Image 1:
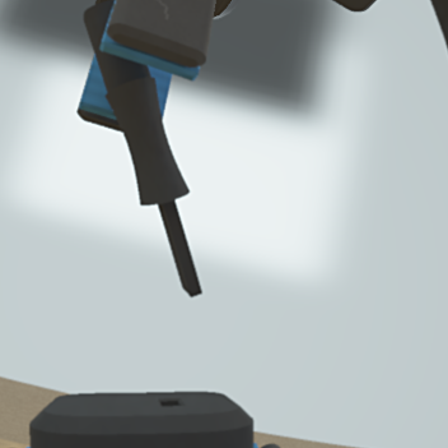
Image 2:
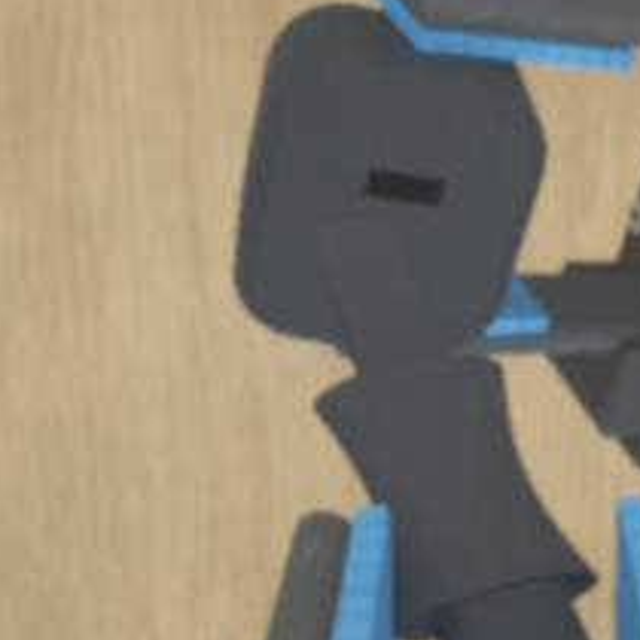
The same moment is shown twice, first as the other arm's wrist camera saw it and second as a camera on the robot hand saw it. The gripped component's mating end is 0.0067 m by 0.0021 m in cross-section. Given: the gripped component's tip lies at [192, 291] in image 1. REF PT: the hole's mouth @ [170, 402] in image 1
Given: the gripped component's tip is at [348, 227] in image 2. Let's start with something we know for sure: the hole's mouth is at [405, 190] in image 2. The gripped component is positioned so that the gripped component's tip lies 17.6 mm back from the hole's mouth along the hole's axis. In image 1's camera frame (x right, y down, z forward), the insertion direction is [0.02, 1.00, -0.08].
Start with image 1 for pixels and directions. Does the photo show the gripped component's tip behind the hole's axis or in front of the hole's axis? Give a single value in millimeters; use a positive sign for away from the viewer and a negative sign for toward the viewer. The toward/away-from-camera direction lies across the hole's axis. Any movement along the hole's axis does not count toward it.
7.7
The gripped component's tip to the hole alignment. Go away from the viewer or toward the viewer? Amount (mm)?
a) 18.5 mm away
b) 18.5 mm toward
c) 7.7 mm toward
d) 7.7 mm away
c
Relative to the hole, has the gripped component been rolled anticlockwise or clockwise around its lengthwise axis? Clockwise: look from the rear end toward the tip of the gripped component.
Anticlockwise
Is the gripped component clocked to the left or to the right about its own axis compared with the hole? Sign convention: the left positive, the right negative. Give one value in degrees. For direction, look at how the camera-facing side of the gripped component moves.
-4
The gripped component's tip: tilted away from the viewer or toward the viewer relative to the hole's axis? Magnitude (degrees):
Away, 20°
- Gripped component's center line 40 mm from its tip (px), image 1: [121, 61]
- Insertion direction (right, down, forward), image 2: [-0.12, -0.38, 0.92]
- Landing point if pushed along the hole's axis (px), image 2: [341, 136]
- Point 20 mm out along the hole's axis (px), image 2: [423, 301]
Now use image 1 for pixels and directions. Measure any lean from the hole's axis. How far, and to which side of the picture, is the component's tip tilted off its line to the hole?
15° to the right
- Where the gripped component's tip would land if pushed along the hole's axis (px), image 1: [194, 395]
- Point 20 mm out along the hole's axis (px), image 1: [168, 273]
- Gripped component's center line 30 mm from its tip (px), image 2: [472, 542]
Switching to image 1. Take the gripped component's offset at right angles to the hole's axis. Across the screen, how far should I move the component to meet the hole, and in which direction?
3.8 mm to the left
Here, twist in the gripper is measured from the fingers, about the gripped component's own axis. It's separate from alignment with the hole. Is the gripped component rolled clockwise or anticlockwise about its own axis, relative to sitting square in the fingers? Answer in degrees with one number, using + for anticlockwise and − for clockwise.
-17
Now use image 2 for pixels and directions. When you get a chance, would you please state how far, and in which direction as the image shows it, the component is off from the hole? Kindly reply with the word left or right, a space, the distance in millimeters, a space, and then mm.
left 5.5 mm
